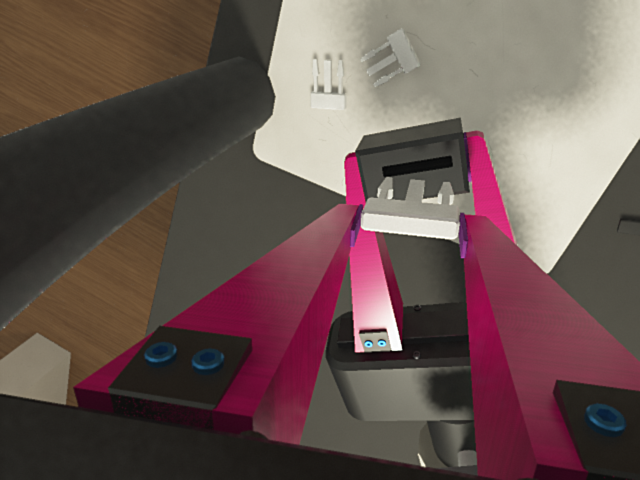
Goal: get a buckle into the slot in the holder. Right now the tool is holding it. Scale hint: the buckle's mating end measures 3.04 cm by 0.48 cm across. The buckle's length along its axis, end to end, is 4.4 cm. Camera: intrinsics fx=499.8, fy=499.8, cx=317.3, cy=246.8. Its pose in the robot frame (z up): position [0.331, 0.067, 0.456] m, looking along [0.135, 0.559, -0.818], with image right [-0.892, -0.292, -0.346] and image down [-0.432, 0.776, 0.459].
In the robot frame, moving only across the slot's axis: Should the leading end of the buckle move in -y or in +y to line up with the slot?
-y

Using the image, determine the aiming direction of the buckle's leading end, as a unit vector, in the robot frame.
[0.09, 0.07, -0.99]

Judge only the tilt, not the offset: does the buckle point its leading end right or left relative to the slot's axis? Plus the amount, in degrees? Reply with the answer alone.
right, 1°

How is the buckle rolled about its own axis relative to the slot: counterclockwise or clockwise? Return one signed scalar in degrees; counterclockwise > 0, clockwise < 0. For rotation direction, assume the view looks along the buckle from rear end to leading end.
-14

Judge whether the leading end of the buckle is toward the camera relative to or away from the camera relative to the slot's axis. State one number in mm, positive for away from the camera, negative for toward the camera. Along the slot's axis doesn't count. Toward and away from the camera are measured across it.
+4.6

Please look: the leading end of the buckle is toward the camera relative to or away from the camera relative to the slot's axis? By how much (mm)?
away, 4.6 mm

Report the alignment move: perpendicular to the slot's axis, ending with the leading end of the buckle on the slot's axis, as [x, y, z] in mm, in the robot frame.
[2.5, -4.0, -0.1]

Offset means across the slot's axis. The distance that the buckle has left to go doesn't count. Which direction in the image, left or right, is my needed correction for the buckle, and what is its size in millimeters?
Left, 1.3 mm

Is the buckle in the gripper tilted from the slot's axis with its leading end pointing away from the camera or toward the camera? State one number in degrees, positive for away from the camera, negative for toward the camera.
0

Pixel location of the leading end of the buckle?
(417,184)

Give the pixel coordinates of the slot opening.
(416,166)

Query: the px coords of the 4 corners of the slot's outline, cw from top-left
(381,166), (451,155), (453,167), (383,177)

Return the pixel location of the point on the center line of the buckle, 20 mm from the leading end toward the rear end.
(413,201)

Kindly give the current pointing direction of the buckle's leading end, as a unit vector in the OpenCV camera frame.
[0.24, -0.44, 0.87]

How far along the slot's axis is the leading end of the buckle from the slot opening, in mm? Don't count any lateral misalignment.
10.9 mm

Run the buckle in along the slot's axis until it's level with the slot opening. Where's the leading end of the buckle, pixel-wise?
(418,176)
